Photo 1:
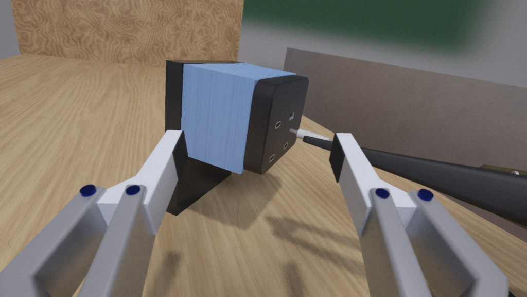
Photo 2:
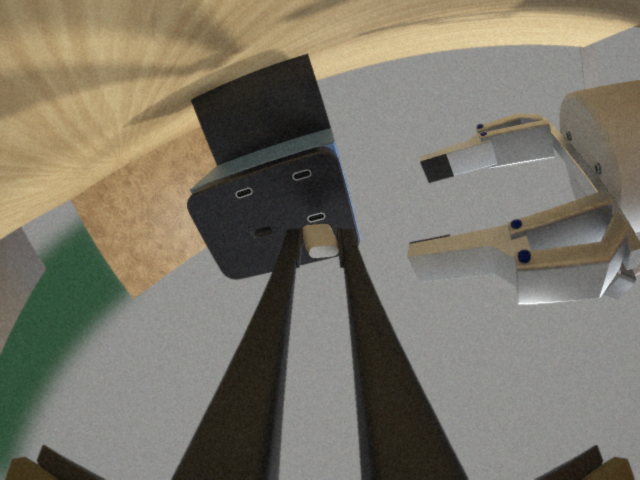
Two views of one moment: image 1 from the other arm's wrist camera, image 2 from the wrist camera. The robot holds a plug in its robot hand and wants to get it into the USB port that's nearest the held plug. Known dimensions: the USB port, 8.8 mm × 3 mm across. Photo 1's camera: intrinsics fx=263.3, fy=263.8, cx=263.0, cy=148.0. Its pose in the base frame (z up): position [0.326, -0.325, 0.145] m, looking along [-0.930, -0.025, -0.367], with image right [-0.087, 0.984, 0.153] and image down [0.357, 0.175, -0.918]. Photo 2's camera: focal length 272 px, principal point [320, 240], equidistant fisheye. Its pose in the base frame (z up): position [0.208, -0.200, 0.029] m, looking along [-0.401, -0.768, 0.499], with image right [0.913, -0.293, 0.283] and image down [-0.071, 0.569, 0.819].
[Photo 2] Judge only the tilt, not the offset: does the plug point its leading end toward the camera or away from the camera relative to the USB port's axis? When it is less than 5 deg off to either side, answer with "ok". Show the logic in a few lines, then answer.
Leading end at [314, 224]
20 mm back along its center line: [320, 242]
If it were straight, that would be at [313, 244]
The difference has a component of 2.2 px toward the camera
At about 1.86 px/mm, that's 2.2 / 1.86 = 1.2 mm
Its back end leans asin(1.2 / 20) = 3° that way, so its leading end points away from the camera
Final answer: ok

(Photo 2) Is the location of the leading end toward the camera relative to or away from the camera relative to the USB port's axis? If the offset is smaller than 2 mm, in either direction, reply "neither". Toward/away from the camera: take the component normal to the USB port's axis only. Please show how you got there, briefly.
Photo 2: leading end at [314, 224], USB port at [316, 217]
Photo 1: leading end at [291, 130], USB port at [277, 124]
Let g be the gap along the axis, d the offset away from photo 2's camera, and s the offset to the right in photo 2
s ≈ -1.0 mm
In photo 2 it looks 3.4 mm out along the axis: 0.45 g + 0.89 d + 0.01 s = 3.4
In photo 1 it looks 10.1 mm out along the axis: 0.96 g + 0.01 d - 0.28 s = 10.1
Solving: g = 10.2 mm, d = -1.3 mm
Final answer: neither

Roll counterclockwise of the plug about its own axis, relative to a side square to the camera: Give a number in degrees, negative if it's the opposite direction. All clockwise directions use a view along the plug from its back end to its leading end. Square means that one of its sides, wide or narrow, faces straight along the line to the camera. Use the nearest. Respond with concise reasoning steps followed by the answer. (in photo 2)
Across its leading end, its midline runs from [306, 224] to [321, 223]
Square to the camera, that would run from [306, 226] to [321, 221]
So it's rolled about 17° clockwise
Final answer: -17

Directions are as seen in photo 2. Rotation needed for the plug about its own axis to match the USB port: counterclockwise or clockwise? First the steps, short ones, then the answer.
Across its leading end, its midline runs from [306, 224] to [321, 223]
Matched to the USB port, that would run from [306, 226] to [321, 221]
So it's rolled about 16° clockwise
Final answer: counterclockwise

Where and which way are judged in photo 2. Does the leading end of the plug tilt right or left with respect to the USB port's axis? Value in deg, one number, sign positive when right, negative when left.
-9

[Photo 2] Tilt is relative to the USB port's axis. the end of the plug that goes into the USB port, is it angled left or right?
left
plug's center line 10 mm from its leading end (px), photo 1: [304, 134]
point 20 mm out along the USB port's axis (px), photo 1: [305, 132]
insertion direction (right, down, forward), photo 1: [-0.91, -0.28, 0.31]
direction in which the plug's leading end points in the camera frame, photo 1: [-0.83, -0.33, 0.45]
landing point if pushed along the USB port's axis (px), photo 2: [314, 215]
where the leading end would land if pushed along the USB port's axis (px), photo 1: [277, 126]

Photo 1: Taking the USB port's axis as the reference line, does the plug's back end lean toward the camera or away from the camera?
toward
